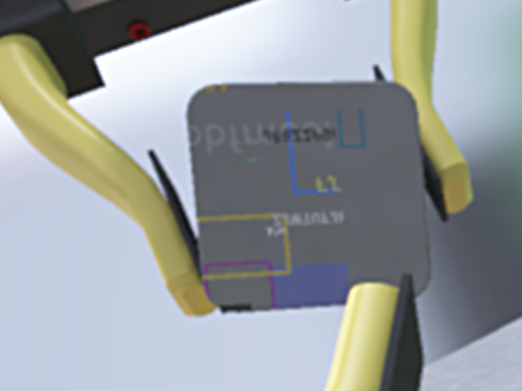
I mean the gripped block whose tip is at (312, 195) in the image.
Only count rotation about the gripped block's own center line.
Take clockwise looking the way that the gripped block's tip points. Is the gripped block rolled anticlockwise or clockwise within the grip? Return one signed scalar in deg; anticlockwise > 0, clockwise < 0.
19
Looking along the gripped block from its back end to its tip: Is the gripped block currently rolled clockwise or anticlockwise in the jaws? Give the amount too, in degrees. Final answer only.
anticlockwise, 19°
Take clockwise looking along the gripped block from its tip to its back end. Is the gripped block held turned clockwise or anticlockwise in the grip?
clockwise
